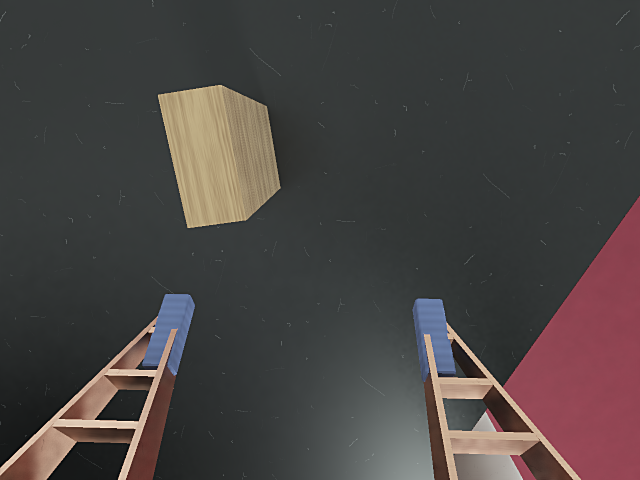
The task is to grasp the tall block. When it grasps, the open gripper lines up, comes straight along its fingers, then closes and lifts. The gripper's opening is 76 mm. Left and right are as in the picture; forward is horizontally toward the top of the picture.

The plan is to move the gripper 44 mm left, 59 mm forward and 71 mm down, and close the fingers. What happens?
It's held firmly, and lifts cleanly.

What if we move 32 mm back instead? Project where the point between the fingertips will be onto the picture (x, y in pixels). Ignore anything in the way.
(303, 383)

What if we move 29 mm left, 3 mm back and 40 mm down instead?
(244, 271)

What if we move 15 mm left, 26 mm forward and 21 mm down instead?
(267, 216)
